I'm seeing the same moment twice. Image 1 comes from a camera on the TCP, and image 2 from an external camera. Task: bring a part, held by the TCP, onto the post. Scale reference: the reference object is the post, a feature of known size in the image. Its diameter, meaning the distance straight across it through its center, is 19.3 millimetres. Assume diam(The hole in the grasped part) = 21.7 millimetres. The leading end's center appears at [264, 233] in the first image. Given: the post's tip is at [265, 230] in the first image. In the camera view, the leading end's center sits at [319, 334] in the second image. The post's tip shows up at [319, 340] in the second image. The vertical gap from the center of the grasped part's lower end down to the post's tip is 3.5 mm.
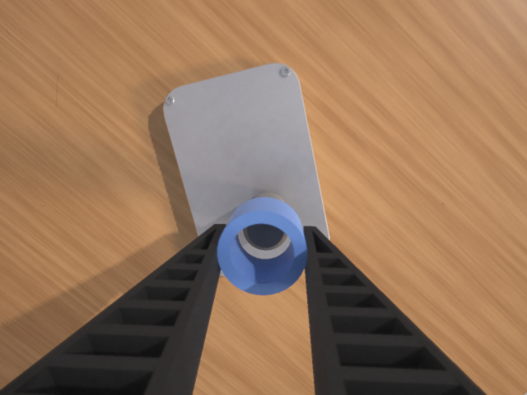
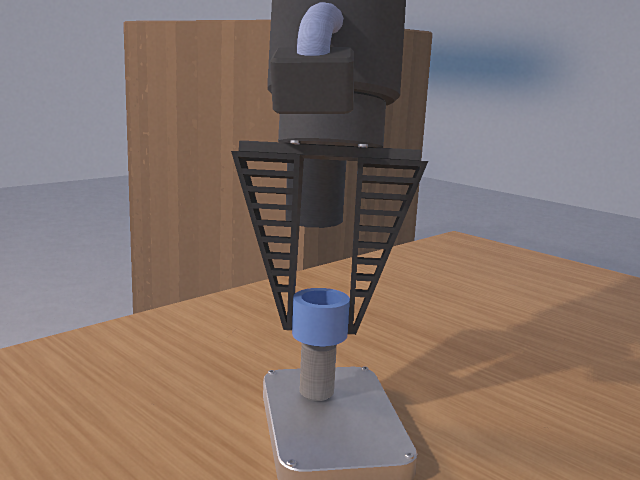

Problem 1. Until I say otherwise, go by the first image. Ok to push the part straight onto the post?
Yes. It's lined up and straight, so push it straight on.
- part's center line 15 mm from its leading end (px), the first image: [262, 247]
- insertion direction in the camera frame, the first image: [0.05, -0.22, 0.97]
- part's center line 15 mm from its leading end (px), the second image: [321, 308]
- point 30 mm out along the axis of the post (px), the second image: [321, 289]
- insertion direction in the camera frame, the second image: [-0.05, 0.96, 0.27]
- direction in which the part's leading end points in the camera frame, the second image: [-0.04, 0.96, 0.27]
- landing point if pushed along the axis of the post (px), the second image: [319, 340]
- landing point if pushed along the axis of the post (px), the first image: [265, 230]
